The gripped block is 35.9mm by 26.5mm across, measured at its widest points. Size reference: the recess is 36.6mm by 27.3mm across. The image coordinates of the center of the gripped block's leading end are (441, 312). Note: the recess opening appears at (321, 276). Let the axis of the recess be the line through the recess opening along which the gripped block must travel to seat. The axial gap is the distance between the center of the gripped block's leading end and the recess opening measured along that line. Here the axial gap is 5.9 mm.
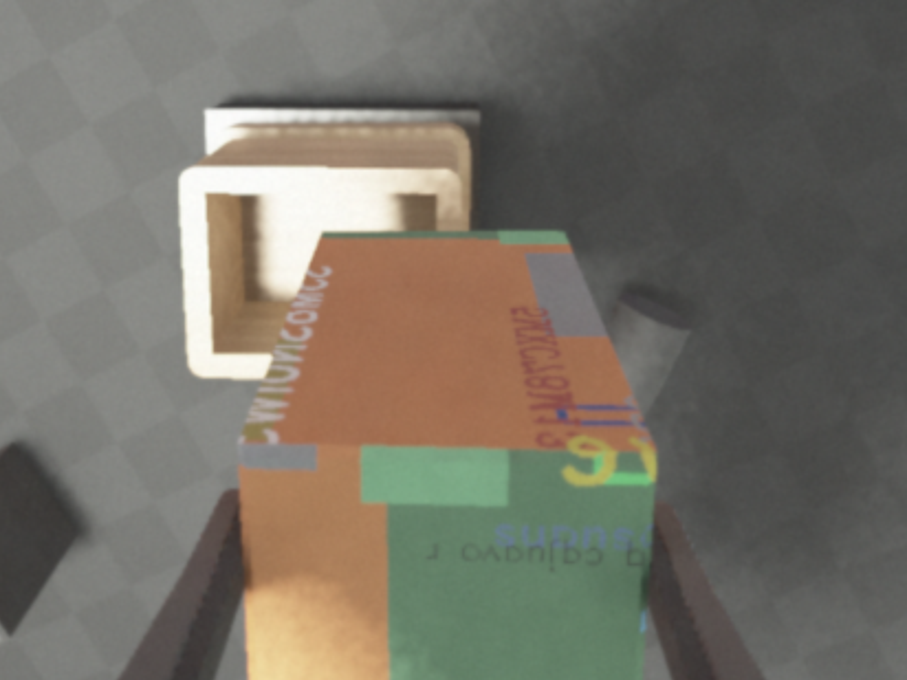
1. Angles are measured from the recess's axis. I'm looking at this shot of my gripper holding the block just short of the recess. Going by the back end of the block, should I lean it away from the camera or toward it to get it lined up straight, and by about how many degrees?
Toward the camera, 2°
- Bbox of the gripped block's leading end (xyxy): [327, 233, 557, 389]
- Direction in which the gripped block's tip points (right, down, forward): [0.07, -0.25, 0.97]
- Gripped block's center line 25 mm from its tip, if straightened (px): (440, 377)
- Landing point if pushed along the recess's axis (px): (441, 300)
